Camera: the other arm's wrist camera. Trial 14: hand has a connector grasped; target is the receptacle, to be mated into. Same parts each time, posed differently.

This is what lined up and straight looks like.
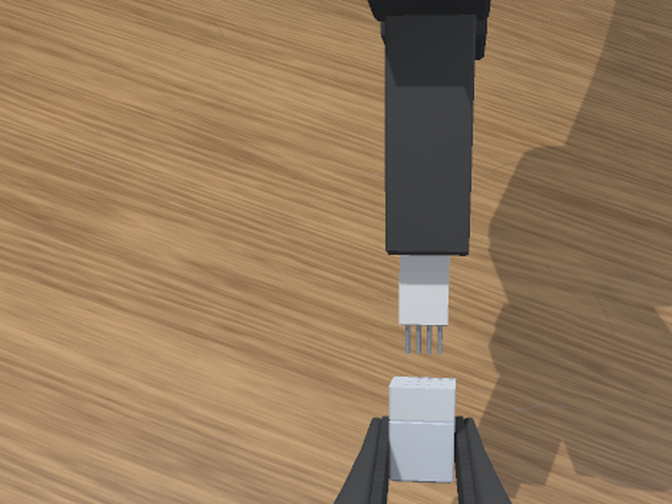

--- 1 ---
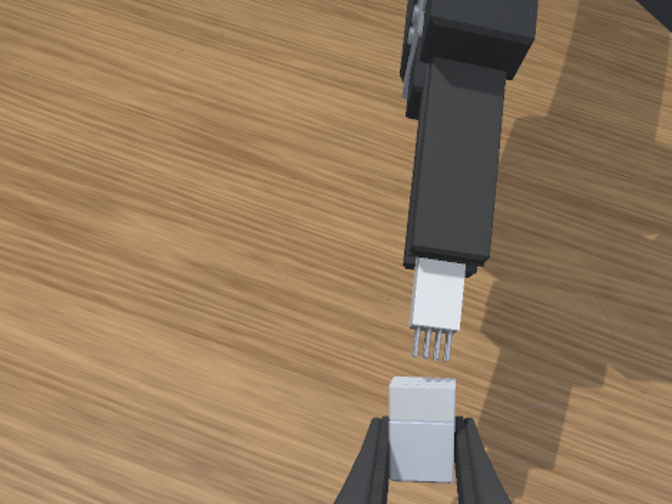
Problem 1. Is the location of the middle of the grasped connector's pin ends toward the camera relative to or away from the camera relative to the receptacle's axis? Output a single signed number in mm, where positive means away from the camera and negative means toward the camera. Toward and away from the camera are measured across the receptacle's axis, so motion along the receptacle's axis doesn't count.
-2.0
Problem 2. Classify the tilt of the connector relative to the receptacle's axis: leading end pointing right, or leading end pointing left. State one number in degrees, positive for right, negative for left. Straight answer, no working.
-5
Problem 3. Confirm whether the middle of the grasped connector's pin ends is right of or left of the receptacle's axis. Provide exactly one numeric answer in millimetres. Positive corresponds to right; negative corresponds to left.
1.7
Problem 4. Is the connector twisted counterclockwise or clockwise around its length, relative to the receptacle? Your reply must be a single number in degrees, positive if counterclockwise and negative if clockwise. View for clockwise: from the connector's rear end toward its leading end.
12
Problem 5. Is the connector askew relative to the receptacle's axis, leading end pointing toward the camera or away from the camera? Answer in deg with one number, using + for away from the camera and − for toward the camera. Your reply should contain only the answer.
-19
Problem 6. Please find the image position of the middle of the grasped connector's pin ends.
(430, 358)
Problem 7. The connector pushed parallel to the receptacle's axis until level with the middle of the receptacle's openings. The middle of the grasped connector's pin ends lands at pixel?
(430, 384)

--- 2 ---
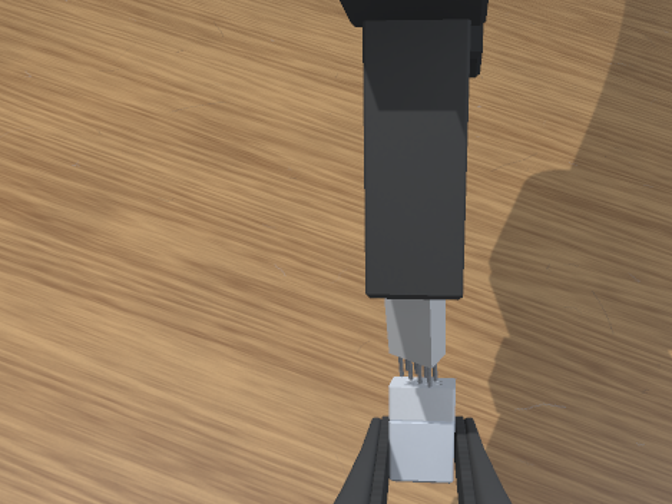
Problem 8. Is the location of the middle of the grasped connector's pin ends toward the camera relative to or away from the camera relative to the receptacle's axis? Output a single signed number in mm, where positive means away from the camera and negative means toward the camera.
-4.4
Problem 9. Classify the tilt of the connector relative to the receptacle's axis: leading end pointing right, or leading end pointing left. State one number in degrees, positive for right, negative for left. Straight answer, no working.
2
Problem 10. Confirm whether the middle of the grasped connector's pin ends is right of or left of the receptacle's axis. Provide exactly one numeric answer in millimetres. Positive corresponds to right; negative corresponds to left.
-1.2
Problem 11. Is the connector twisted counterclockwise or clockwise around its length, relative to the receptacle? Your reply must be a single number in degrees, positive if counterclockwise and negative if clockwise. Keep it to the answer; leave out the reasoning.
-28
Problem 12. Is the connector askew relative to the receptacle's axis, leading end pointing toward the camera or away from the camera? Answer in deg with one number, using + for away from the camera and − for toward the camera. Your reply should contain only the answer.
27
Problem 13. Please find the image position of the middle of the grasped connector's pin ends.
(418, 377)
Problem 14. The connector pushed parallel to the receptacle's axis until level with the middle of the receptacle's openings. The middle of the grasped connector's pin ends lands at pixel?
(418, 387)

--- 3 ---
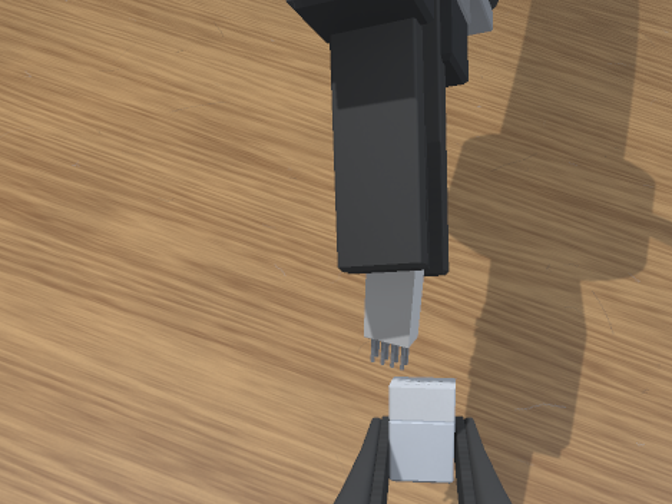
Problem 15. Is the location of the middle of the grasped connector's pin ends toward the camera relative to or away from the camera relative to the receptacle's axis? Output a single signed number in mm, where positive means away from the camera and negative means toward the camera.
0.8
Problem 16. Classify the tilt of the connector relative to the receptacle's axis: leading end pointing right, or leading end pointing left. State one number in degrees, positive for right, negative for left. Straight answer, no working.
-4
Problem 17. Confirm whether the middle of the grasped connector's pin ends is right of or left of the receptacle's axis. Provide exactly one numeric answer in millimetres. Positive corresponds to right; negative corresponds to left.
-8.3
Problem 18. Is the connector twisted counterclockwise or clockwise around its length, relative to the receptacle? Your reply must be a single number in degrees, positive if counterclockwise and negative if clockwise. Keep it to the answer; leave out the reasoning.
-15
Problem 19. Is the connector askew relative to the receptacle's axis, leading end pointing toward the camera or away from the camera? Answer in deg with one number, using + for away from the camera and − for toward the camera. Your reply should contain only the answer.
19
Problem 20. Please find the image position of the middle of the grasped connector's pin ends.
(389, 362)
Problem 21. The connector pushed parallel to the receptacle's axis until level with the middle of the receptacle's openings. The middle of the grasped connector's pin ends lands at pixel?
(389, 381)

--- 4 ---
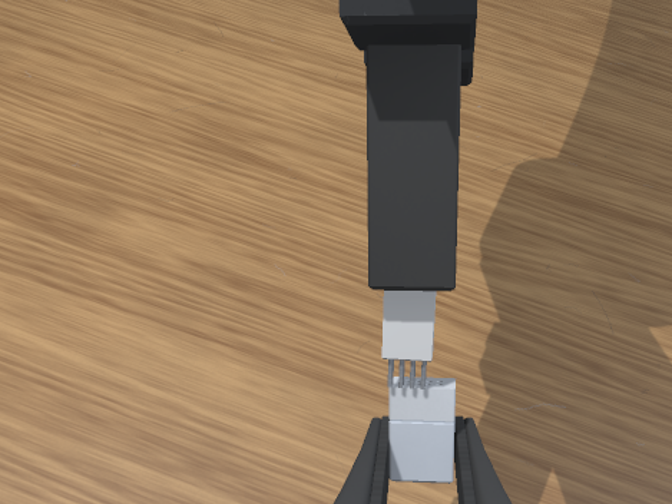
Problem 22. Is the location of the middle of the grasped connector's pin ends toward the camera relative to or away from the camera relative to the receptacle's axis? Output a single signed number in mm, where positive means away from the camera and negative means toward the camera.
-5.1
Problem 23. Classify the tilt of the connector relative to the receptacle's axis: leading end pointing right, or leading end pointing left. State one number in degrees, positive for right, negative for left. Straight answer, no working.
-2
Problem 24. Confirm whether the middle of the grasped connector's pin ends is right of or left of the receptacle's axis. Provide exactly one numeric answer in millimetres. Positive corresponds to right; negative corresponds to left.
-4.0
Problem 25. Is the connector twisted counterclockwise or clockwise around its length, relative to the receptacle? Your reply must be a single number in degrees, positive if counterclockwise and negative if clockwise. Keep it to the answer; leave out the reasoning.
0
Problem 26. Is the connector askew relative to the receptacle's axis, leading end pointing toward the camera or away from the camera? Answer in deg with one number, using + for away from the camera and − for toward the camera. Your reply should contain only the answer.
1
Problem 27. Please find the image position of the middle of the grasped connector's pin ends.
(406, 386)
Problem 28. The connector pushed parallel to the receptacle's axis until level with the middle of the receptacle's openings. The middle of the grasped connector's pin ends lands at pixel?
(406, 387)
